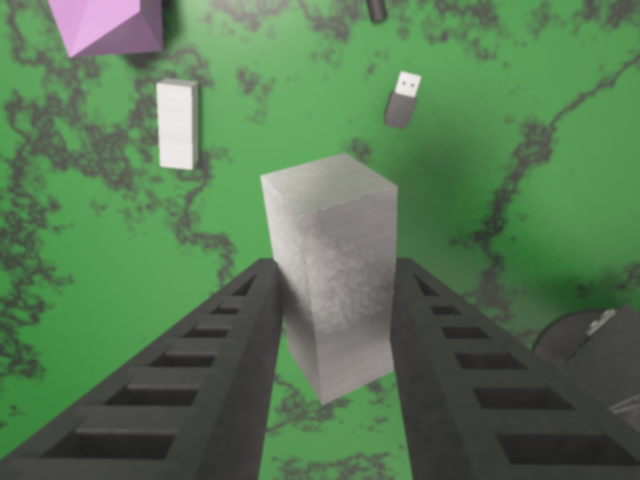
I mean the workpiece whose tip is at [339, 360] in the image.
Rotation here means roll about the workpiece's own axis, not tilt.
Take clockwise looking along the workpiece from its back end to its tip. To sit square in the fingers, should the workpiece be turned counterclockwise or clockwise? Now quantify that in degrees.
clockwise, 28.6 degrees

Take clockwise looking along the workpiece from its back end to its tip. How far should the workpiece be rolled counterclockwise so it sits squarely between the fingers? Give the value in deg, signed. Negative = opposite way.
-28.6
